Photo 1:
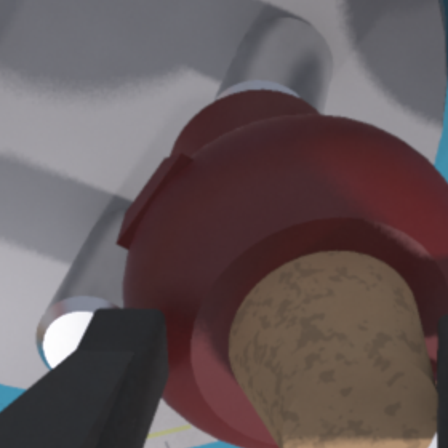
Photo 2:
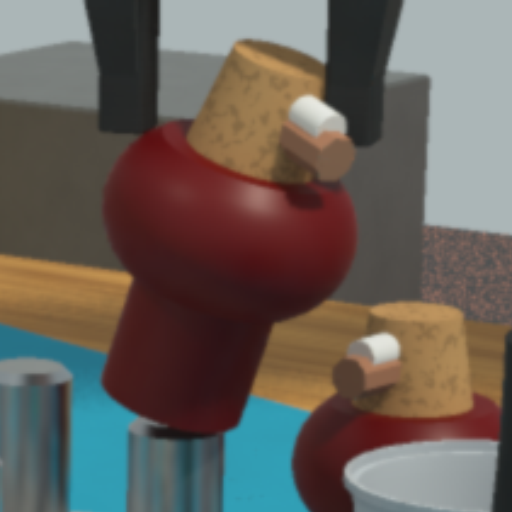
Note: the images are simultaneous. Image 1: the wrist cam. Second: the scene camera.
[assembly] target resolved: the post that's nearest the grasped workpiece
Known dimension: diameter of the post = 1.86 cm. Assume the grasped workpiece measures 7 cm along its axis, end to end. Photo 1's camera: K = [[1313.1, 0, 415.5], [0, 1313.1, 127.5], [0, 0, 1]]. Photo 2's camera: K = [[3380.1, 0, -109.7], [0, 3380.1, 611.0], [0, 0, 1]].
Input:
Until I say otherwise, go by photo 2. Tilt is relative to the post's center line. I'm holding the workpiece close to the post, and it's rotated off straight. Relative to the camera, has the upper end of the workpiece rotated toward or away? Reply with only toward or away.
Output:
toward
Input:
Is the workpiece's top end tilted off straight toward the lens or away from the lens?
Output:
Toward the lens, 8 degrees.
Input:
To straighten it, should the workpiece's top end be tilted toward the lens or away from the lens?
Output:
Away from the lens, 8 degrees.
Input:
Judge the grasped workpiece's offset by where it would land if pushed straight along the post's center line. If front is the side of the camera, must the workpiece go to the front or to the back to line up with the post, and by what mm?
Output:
To the back, 3.4 mm.
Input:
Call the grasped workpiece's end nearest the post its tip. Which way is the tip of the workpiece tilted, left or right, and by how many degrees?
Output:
Left, 16 degrees
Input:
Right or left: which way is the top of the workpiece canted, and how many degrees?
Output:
Right, 16 degrees
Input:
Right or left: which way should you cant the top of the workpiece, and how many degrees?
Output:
Left, 16 degrees
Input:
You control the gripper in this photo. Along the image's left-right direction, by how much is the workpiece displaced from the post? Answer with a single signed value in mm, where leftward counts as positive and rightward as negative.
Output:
+1.3 mm
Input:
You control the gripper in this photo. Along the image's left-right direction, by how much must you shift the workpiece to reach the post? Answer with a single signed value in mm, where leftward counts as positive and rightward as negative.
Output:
-1.3 mm
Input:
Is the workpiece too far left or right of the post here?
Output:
left
